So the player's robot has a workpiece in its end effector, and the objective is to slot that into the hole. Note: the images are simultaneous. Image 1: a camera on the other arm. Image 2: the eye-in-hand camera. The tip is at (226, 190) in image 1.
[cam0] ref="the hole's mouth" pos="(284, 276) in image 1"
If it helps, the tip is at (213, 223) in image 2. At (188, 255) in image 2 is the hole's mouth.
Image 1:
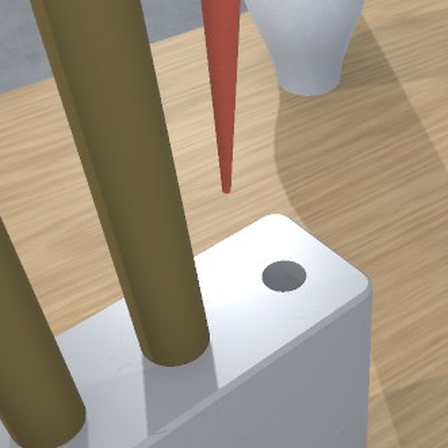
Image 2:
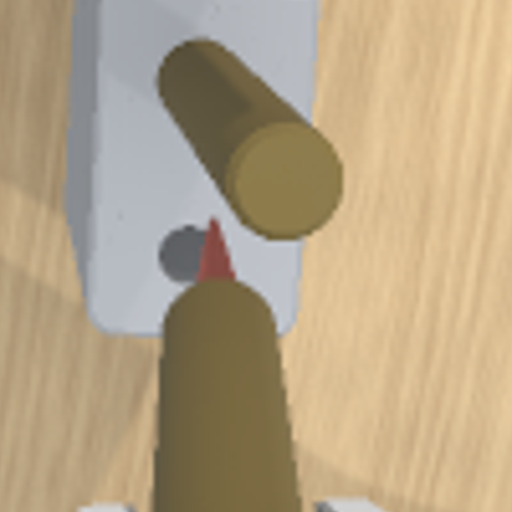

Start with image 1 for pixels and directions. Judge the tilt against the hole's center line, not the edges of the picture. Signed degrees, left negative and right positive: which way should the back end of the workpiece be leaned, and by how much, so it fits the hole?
-5°

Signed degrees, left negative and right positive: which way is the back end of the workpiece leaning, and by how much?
+5°

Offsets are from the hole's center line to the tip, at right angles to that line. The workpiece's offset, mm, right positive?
-8.3 mm

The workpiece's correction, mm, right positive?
8.3 mm

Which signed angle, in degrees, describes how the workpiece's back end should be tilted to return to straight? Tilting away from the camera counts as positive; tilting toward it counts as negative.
+3°

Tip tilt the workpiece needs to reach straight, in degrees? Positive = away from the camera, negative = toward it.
-3°

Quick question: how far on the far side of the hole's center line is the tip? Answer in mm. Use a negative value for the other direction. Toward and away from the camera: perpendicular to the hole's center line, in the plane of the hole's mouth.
-5.9

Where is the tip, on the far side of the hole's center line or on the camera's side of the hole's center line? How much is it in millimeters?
camera's side, 5.9 mm
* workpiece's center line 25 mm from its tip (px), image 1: (222, 49)
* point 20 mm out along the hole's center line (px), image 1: (276, 193)
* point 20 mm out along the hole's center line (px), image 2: (204, 288)
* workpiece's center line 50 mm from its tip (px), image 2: (219, 337)
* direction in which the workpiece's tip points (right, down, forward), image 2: [0.17, -0.21, 0.96]
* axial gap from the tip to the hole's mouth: 26.0 mm
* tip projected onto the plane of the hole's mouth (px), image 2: (192, 186)
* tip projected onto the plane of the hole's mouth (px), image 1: (243, 302)

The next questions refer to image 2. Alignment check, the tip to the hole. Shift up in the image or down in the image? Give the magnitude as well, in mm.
down, 10.2 mm

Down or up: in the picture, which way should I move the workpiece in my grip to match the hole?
down
